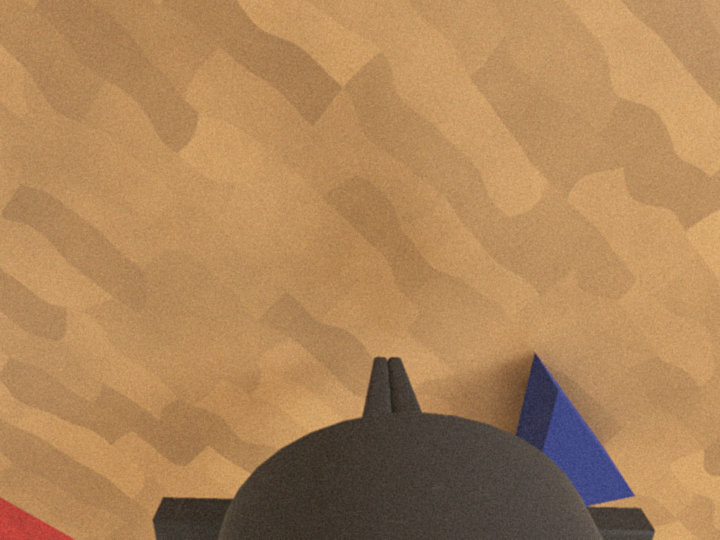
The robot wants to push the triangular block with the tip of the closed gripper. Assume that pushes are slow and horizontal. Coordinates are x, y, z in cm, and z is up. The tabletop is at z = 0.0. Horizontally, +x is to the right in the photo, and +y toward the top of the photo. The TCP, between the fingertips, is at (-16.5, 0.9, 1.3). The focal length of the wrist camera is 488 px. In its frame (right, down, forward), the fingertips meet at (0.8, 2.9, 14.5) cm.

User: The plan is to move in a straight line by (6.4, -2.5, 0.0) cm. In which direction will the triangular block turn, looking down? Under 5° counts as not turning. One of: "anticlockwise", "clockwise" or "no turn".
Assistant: clockwise

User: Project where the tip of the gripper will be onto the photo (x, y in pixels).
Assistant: (586, 435)
